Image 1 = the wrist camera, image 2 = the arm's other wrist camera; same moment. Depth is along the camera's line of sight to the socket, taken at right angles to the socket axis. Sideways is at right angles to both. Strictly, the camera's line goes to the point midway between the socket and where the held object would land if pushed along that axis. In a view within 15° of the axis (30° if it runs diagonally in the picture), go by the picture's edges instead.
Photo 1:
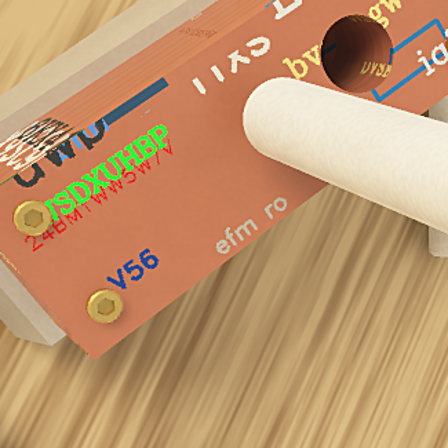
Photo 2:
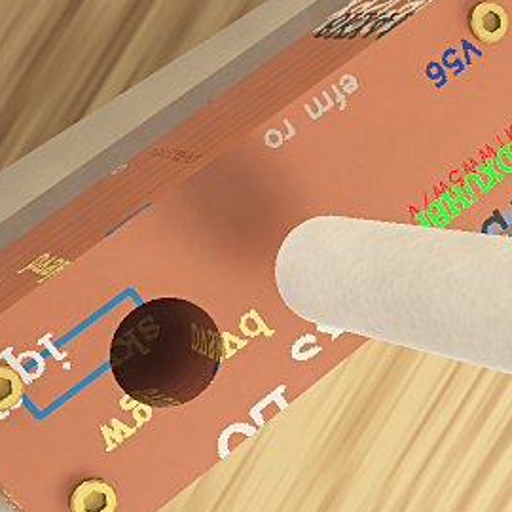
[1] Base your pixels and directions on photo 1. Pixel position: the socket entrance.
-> (357, 54)

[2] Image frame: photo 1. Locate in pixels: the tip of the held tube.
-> (283, 118)

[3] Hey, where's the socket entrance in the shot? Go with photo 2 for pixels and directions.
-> (166, 352)

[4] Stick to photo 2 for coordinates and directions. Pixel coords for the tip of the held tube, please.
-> (328, 270)

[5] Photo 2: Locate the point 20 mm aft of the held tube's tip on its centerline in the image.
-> (405, 284)

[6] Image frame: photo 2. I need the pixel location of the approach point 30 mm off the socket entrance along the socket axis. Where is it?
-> (268, 402)

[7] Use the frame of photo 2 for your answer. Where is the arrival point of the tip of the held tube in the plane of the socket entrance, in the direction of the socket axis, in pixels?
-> (299, 261)

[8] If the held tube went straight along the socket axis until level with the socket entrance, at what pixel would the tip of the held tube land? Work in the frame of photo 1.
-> (262, 113)

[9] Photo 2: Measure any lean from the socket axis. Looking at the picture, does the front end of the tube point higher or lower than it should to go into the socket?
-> lower

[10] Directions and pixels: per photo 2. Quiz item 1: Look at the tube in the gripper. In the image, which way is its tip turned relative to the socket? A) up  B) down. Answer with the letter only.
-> B

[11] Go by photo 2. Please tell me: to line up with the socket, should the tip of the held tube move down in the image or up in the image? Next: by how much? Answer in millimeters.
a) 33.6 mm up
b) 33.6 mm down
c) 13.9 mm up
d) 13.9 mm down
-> d

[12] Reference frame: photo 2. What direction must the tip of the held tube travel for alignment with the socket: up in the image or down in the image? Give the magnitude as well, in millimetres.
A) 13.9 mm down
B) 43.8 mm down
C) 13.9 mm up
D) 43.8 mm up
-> A

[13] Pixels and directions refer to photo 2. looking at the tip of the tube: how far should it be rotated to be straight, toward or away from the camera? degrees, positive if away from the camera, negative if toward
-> -1.8°

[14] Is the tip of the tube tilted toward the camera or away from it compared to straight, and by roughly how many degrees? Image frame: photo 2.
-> Away from the camera, 1.8°

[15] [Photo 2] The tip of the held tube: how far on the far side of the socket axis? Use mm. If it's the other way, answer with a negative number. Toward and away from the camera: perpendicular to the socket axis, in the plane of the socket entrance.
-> +9.5

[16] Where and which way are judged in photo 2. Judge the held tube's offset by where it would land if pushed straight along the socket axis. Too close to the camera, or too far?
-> Too far.

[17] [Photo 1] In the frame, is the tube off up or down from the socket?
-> down

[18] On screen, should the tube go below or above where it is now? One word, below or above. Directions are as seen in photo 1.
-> above
